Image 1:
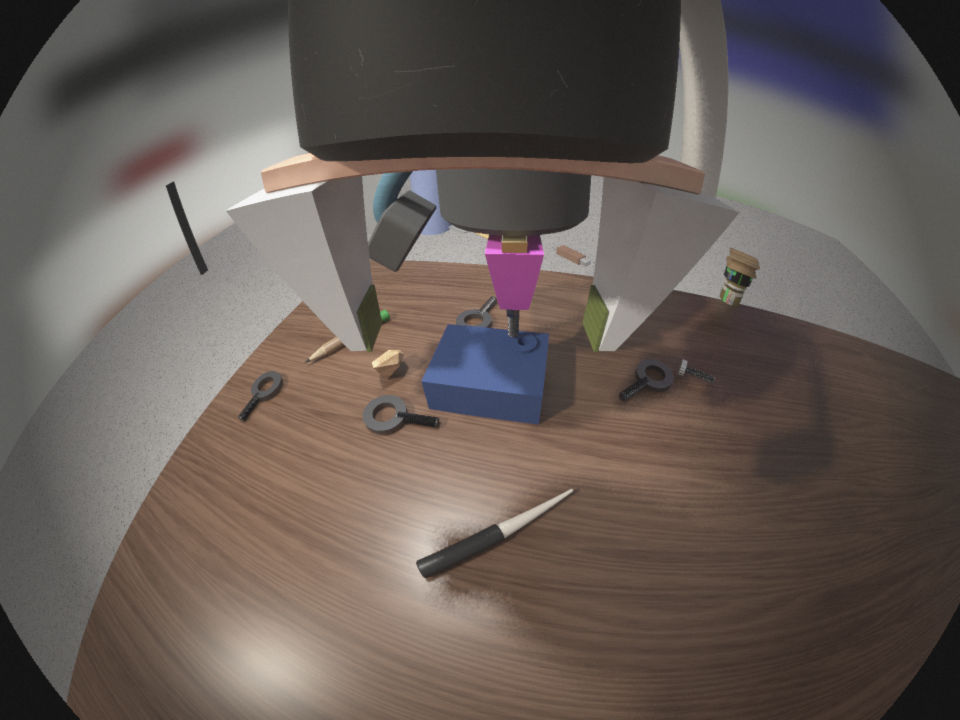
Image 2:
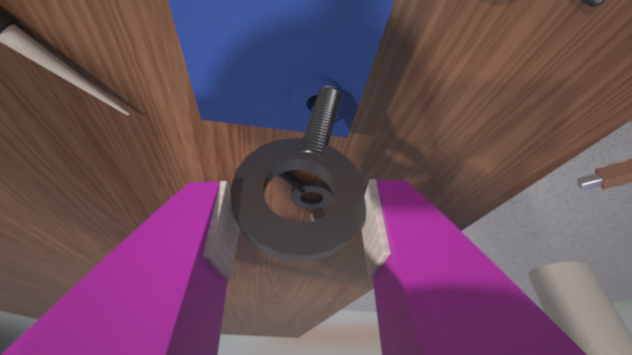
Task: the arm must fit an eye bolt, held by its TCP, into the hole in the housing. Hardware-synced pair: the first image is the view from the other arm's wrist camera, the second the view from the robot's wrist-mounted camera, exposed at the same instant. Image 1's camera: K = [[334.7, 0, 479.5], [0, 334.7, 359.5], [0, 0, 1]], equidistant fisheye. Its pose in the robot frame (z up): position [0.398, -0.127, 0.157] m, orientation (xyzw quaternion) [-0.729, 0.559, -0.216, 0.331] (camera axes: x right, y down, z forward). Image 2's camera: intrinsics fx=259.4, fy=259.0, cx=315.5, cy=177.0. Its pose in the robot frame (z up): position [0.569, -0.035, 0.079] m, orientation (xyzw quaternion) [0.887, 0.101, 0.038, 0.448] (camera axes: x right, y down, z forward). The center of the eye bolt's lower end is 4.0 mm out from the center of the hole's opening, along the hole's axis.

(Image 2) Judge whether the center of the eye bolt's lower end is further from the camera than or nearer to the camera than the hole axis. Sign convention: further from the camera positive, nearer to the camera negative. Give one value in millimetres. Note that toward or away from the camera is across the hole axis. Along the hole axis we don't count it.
-7.1

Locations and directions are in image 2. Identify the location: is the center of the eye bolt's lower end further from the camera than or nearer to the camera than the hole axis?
Nearer

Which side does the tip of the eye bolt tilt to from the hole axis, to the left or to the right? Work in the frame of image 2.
Right

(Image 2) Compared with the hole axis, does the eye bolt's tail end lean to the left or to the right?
Left
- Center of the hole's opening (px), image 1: (523,341)
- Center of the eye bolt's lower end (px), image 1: (513,333)
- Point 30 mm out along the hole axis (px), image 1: (524,307)
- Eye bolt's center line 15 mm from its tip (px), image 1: (513,319)
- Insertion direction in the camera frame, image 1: [0.06, 0.72, 0.69]
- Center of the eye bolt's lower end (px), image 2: (329,95)
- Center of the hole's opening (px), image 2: (317,104)
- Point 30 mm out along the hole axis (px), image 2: (315,166)
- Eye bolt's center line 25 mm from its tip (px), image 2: (314,146)
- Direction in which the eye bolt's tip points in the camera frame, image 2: [0.21, -0.79, 0.58]
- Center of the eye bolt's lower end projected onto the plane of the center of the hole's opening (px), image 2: (329,88)
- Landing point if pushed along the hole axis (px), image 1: (513,337)

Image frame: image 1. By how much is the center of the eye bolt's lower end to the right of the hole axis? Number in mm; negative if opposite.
-7.3

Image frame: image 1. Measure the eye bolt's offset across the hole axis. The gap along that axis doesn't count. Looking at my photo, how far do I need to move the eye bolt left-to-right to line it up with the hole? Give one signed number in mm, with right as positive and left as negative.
+7.3 mm
